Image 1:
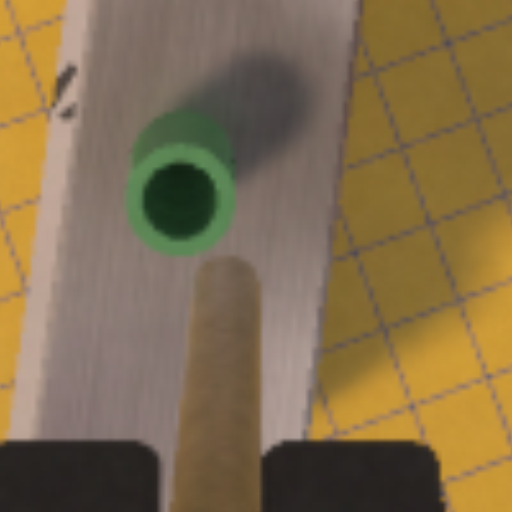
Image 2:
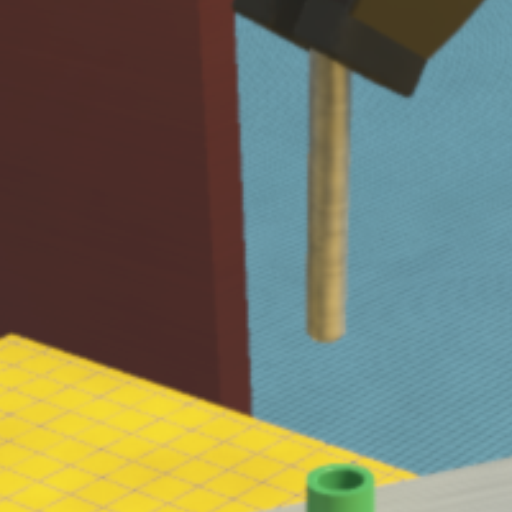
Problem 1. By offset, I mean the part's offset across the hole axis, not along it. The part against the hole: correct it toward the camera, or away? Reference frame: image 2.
toward the camera
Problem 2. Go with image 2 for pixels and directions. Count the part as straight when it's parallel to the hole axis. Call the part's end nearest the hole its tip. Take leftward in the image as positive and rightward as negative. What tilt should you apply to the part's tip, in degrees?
-1.9°
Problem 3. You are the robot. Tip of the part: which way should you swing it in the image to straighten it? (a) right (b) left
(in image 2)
a
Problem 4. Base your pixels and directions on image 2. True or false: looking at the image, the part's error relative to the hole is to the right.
False
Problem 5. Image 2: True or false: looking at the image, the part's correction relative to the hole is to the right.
True
